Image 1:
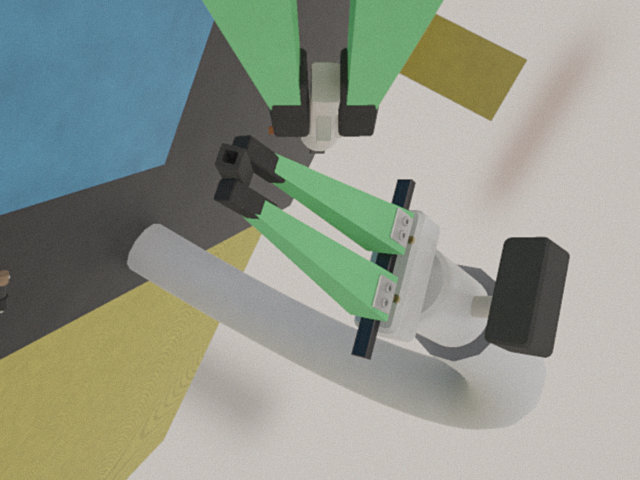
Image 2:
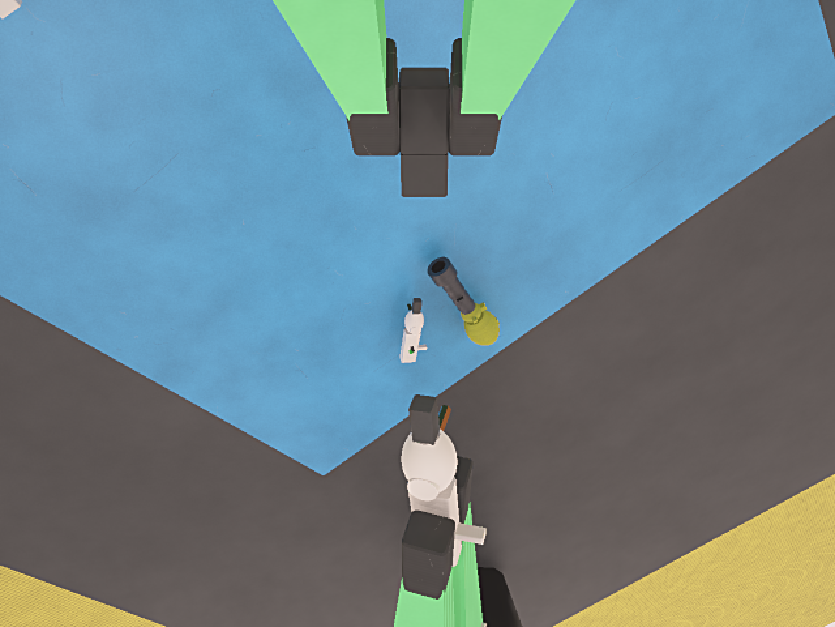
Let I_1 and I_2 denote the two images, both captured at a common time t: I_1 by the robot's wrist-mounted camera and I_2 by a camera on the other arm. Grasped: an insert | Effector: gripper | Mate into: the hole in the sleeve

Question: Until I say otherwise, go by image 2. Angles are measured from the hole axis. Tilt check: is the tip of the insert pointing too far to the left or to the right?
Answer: left
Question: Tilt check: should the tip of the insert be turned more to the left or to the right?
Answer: right
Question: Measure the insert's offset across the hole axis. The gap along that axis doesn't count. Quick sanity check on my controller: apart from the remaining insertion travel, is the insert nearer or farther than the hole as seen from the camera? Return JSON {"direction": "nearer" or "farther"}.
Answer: {"direction": "nearer"}
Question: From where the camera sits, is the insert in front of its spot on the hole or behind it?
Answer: in front
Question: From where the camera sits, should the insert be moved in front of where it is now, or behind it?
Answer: behind
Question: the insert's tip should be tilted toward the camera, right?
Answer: yes
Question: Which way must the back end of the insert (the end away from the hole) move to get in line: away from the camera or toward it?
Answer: Away from the camera
